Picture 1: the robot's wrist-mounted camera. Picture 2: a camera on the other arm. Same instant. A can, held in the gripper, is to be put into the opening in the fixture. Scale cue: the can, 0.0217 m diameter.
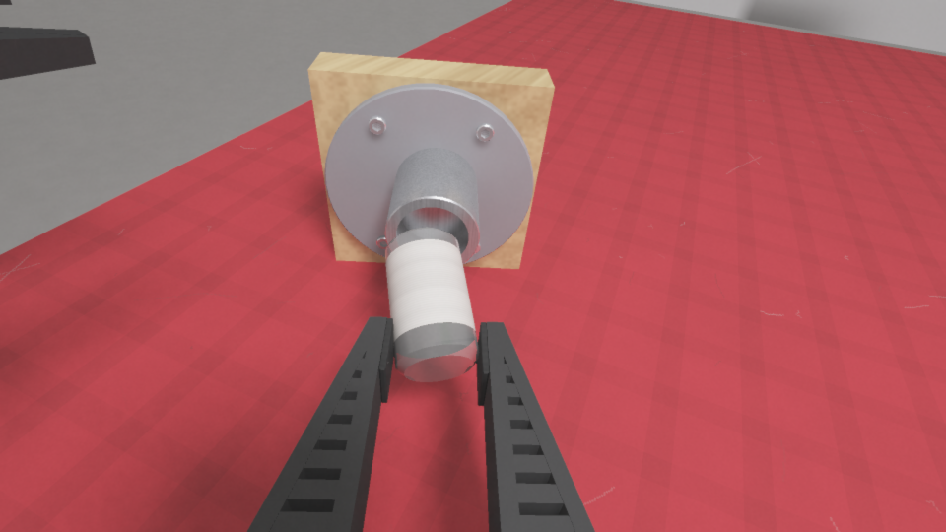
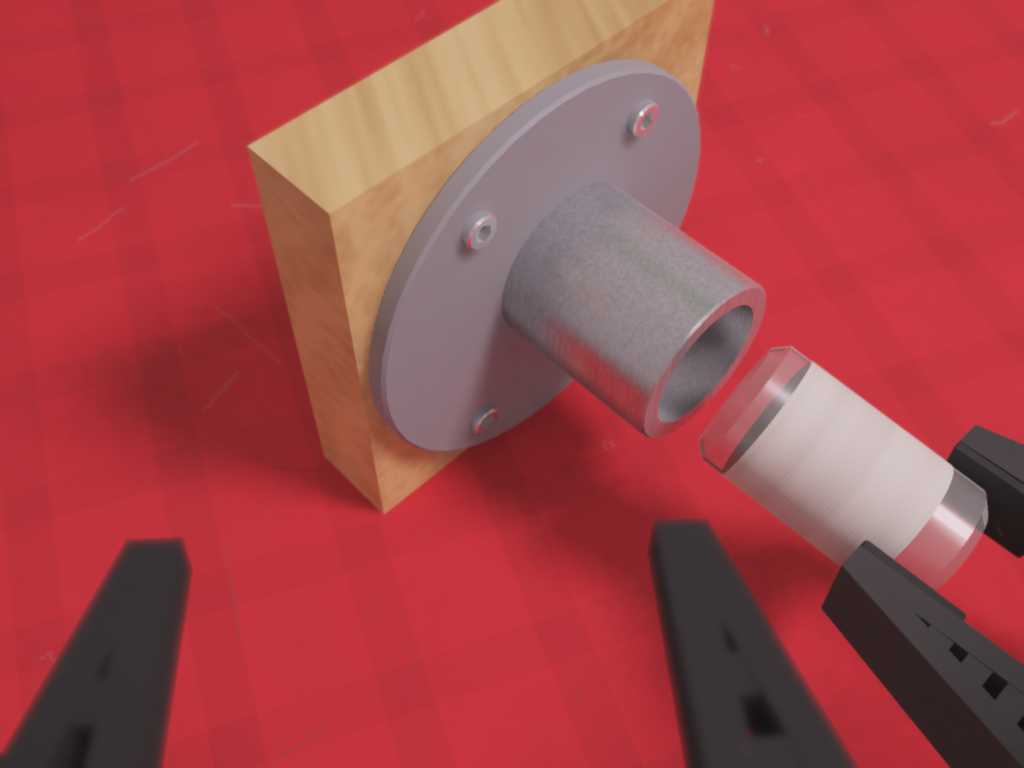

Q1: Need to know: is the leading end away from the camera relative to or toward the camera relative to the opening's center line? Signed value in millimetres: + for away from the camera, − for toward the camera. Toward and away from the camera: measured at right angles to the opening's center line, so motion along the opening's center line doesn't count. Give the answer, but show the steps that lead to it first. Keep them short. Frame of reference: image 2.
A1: Image 2: leading end at (734,394), opening at (706,365)
Image 1: leading end at (421,245), opening at (432,237)
Let g be the gap along the axis, d the offset away from image 2's camera, and s the offset downward in image 2
s ≈ 1.0 mm
In image 2 it looks 6.1 mm out along the axis: 0.95 g + 0.3 d = 6.1
In image 1 it looks -3.0 mm across the axis (right is positive): 0.59 d - 0.8 s = -3.0
Solving: g = 7.6 mm, d = -3.7 mm
So: -3.7

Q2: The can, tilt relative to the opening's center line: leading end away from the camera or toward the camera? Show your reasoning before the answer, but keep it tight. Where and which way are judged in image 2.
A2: If it were straight, the can would be seen about 74° from end-on
It's seen about 93° from end-on
Its back end leans 93 - 74 = 19° away from the camera, so its leading end points toward the camera
So: Toward
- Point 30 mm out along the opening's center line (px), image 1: (427,306)
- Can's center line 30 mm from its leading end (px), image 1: (434,338)
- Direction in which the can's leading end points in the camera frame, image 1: [-0.17, -0.83, 0.53]
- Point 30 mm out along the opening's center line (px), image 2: (864,483)
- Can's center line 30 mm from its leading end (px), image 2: (897,517)
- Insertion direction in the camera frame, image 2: [-0.69, -0.58, 0.43]
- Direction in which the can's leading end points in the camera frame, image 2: [-0.78, -0.61, 0.12]
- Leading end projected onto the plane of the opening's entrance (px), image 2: (696,365)
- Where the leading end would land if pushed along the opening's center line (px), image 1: (423,230)

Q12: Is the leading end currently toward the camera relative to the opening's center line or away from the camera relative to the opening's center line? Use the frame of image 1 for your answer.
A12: Toward

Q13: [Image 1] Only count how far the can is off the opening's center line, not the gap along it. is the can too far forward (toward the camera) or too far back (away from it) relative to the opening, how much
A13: too far forward, 2.4 mm
